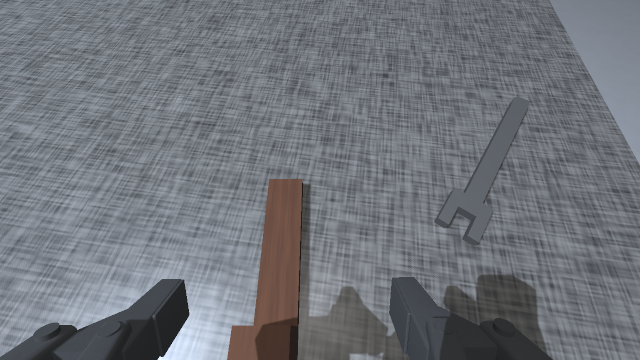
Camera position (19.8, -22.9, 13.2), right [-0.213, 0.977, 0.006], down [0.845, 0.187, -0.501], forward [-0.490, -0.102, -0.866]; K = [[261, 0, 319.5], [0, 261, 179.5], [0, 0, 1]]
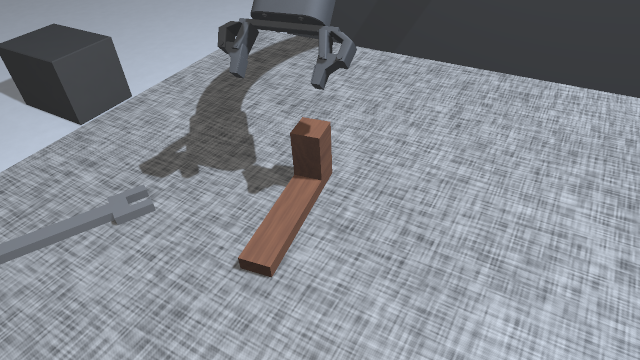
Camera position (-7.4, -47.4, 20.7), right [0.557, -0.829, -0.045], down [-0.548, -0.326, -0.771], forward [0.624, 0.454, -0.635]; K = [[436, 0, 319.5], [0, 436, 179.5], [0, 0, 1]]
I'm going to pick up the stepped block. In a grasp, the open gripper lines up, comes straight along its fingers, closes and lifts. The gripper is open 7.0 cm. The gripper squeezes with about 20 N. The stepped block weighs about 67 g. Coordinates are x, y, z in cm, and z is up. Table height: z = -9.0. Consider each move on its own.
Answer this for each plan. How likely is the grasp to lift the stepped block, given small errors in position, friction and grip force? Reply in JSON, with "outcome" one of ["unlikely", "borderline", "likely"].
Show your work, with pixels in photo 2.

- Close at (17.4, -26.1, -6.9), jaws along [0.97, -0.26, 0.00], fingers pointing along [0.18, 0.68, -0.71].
Open fingertips: (264, 204) and (320, 172)
Their height above the table: 2.1 cm
Way in: a finger hits the stepped block at (321, 163).
Answer: {"outcome": "unlikely"}

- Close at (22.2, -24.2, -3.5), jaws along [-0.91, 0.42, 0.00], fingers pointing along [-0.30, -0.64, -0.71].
Open fingertips: (272, 141) and (332, 119)
Their height above the table: 5.5 cm
Way in: clear.
The fingers overlap it by 1.2 cm from their tips.
They meet a corner or a slope.
That's too steep for friction to hold.
Answer: {"outcome": "unlikely"}
